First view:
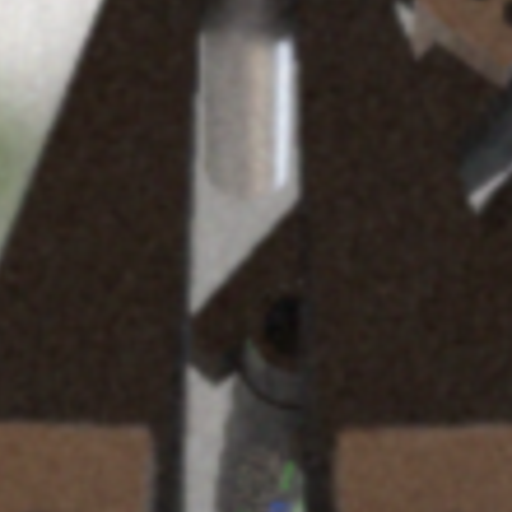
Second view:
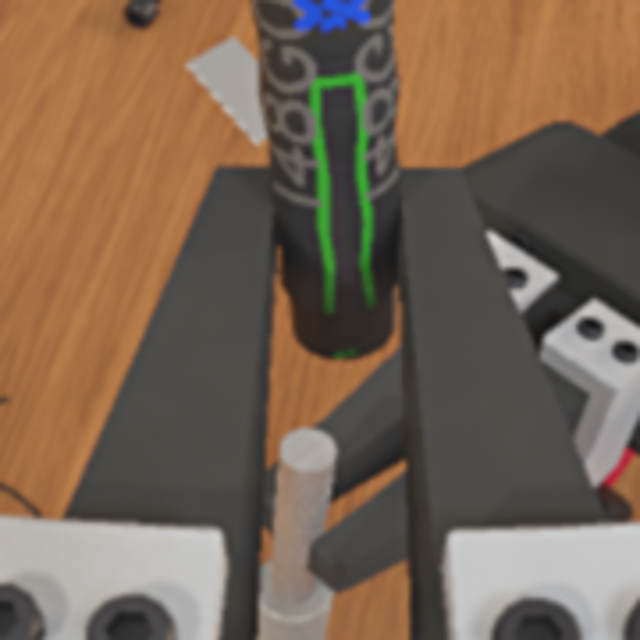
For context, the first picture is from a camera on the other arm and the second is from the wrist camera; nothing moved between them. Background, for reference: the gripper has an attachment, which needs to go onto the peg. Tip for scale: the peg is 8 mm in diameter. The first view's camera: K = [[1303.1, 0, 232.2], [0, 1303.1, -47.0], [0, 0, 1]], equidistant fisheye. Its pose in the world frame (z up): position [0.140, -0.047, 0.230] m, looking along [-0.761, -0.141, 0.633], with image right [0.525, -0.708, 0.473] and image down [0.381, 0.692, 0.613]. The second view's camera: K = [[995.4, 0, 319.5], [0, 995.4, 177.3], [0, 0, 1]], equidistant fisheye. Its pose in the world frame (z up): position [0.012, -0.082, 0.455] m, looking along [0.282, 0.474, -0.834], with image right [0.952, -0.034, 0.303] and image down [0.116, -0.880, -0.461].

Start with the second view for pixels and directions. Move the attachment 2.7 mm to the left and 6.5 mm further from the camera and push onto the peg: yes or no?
No. Tilt the attachment's rear end 8° to the right, pivoting on its leading end. Then make that move, and slide it straight on.
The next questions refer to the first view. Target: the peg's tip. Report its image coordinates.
[246, 167]
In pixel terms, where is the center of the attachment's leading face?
[300, 326]
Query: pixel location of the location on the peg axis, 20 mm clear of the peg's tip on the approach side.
[246, 290]
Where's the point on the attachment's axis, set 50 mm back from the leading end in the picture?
[261, 480]
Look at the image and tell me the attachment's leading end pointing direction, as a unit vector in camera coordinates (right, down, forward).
[0.07, -0.70, -0.72]
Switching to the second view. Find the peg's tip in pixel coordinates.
[308, 449]
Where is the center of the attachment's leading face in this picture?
[344, 325]
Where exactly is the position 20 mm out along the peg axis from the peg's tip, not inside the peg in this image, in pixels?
[318, 352]
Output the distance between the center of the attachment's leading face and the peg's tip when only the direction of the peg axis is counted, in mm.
31.4 mm
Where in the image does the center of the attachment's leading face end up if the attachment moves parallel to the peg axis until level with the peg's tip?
[322, 487]
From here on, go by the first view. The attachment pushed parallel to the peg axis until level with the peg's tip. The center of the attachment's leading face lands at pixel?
[311, 145]
